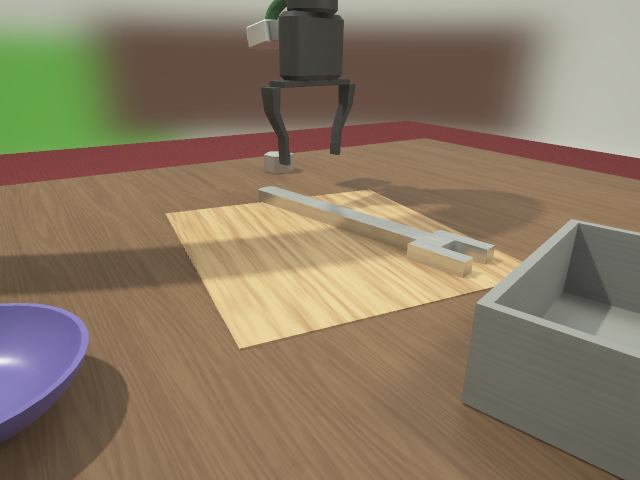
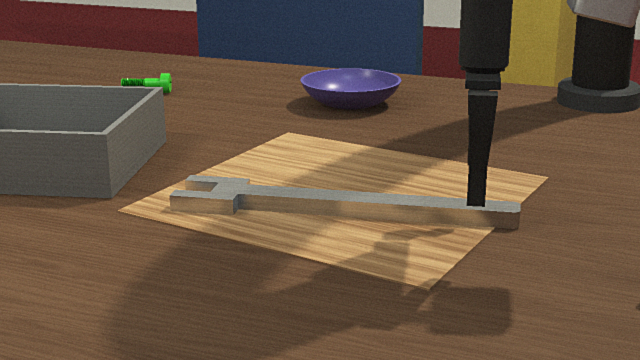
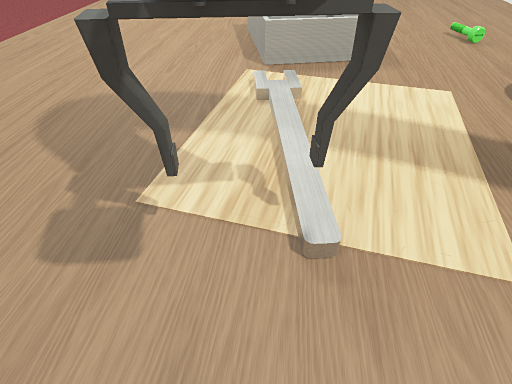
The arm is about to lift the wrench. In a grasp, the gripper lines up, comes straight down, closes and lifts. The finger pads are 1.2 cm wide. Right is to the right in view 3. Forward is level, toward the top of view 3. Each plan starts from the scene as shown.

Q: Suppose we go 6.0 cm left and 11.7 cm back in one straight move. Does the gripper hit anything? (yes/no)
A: no

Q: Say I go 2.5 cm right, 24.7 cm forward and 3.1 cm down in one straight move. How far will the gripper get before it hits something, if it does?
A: All the way

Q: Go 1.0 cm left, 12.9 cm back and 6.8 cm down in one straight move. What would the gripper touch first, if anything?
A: The table

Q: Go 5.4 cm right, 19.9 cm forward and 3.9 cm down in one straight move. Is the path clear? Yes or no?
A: No

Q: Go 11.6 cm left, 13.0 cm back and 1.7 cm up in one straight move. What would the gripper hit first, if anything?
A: Nothing
